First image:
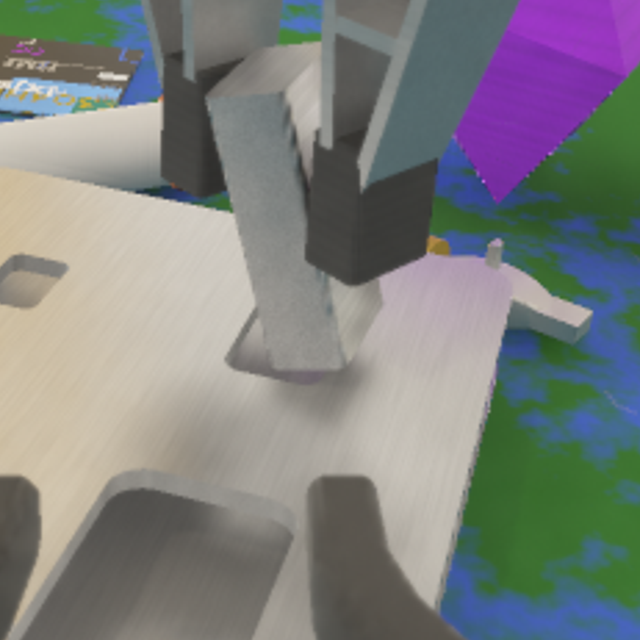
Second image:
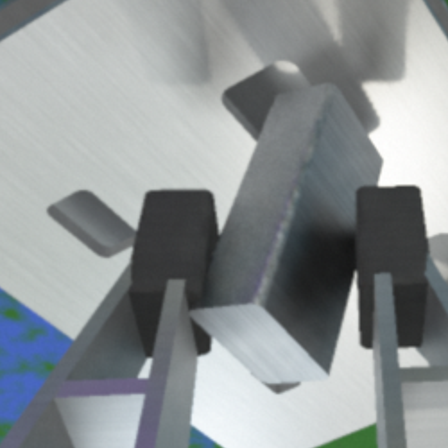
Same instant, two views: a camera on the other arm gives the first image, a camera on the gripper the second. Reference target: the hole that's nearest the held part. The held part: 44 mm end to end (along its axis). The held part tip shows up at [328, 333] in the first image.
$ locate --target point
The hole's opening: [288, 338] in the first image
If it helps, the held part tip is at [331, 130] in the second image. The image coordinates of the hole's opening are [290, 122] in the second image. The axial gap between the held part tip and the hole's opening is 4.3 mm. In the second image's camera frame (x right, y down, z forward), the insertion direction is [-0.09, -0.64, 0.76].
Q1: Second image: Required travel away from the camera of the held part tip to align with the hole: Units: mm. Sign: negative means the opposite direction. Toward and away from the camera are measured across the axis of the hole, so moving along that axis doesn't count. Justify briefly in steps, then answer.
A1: The second image: tip at [331, 130], hole at [290, 122]
The first image: tip at [328, 333], hole at [288, 338]
Let g be the gap along the axis, d the offset away from the second image's camera, and s the offset to the right in the second image
s ≈ 7.3 mm
In the second image it looks 1.1 mm out along the axis: 0.6 g + 0.8 d - 0.03 s = 1.1
In the first image it looks 1.4 mm out along the axis: 0.85 g - 0.37 d - 0.38 s = 1.4
Solving: g = 4.2 mm, d = -1.5 mm
Final answer: 1.5

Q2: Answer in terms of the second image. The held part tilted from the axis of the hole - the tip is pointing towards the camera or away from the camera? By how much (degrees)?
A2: Towards, 11°

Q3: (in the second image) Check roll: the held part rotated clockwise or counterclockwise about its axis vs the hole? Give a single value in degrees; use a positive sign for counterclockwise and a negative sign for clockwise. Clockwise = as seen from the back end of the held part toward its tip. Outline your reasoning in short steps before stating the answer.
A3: Across its tip, its midline runs from [301, 136] to [361, 124]
Matched to the hole, that would run from [303, 139] to [360, 122]
So it's rolled about 5° clockwise
Final answer: -5

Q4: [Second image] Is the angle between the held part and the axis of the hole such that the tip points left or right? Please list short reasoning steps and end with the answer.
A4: Tip at [331, 130]
30 mm back along its center line: [286, 269]
If it were straight, that would be at [333, 251]
The difference has a component of 47.2 px left
At about 6.59 px/mm, that's 47.2 / 6.59 = 7.2 mm
Its back end leans asin(7.2 / 30) = 14° that way, so its tip points right
Final answer: Right

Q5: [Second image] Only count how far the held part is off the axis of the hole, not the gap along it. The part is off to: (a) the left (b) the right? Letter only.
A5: b

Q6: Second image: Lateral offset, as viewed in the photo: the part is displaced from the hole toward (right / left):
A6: Right

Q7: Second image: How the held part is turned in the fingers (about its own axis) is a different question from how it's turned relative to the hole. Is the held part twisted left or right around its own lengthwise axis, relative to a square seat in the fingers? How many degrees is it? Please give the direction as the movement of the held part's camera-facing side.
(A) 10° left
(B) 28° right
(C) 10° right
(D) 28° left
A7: D

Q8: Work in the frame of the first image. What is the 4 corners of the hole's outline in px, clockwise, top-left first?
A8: [262, 294], [351, 313], [317, 388], [219, 366]

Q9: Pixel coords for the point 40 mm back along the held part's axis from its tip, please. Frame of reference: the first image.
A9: [274, 92]

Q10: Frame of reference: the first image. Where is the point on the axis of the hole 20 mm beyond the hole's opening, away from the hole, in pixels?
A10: [300, 227]

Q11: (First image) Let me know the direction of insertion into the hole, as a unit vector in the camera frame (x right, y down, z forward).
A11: [-0.08, 0.87, 0.48]

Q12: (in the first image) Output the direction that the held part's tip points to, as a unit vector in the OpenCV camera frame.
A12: [0.21, 0.89, 0.41]

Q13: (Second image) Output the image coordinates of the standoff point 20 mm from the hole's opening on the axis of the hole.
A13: [287, 195]

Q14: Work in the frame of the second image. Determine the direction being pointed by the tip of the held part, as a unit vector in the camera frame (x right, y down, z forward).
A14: [0.17, -0.75, 0.64]

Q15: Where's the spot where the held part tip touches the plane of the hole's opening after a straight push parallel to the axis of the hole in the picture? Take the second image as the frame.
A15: [330, 116]

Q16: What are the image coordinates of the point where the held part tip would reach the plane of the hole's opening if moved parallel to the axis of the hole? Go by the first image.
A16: [325, 357]

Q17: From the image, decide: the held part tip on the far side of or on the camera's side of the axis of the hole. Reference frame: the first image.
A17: Camera's side

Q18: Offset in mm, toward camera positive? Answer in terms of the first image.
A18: 4.1 mm
